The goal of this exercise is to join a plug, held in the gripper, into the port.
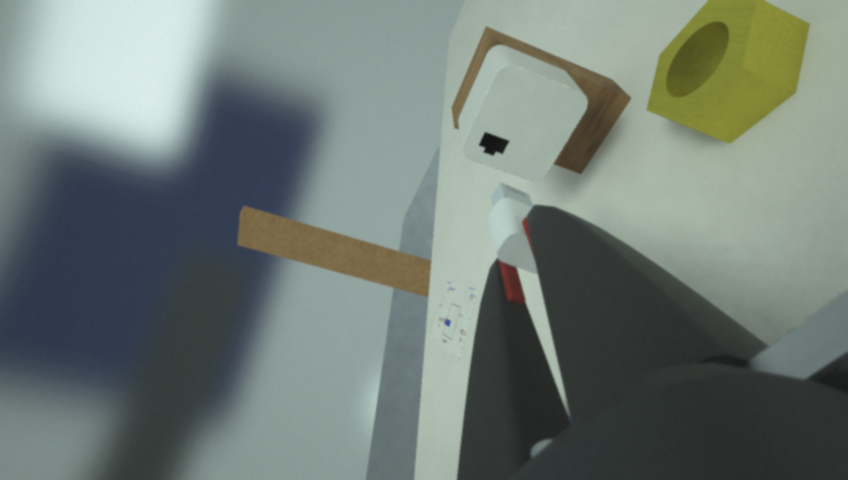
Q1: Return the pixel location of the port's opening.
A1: [493, 143]
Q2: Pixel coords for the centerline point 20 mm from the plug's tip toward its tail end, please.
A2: [519, 226]
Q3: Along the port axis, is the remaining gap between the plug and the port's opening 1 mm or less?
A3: no
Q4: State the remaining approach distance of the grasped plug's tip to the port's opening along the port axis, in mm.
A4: 44.3 mm
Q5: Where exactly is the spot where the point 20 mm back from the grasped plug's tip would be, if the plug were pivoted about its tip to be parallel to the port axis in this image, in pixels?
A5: [518, 227]
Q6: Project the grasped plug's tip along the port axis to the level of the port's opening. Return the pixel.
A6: [494, 141]
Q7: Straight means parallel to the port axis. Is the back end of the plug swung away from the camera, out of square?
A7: No
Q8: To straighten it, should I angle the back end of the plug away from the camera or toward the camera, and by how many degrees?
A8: Away from the camera, 2 degrees
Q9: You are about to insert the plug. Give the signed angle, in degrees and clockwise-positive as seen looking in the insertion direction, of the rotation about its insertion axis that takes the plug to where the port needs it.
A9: -4°
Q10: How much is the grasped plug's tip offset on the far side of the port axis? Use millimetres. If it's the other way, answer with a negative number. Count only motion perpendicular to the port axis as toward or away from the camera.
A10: -0.6
